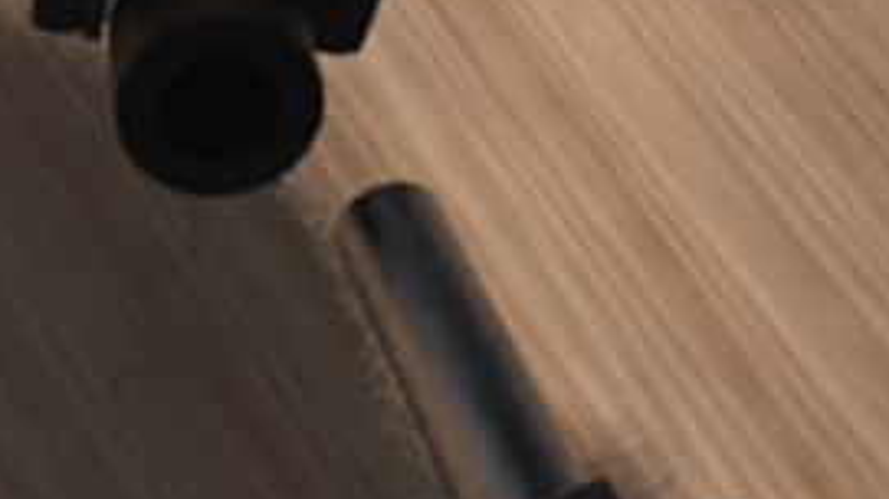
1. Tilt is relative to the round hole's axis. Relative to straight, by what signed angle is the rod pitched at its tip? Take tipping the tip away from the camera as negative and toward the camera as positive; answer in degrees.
+6°
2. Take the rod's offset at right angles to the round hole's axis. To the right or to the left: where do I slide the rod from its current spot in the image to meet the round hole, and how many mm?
To the left, 9.6 mm
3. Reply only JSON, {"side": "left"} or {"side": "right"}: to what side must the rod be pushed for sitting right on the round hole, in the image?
{"side": "left"}
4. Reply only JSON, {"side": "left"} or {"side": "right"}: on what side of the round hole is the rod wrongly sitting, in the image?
{"side": "right"}
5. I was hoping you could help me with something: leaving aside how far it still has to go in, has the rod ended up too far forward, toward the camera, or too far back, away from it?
back
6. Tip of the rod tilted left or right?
Left
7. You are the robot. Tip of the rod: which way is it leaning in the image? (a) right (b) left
b
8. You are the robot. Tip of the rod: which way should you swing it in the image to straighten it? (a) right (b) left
a
